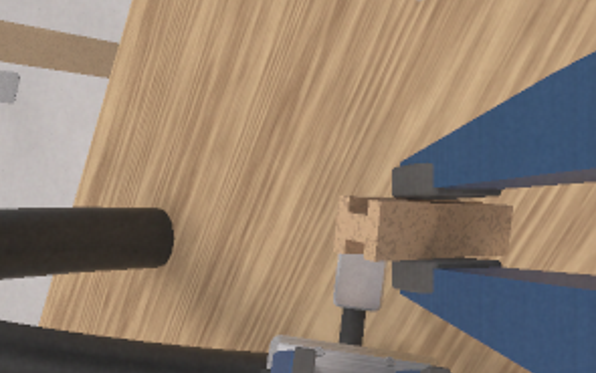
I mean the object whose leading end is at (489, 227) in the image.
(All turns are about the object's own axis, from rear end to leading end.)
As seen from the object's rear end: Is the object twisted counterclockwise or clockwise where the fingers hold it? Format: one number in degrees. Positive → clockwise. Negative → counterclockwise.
7.7
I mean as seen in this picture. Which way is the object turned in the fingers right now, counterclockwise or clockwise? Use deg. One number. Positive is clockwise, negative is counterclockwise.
7.7
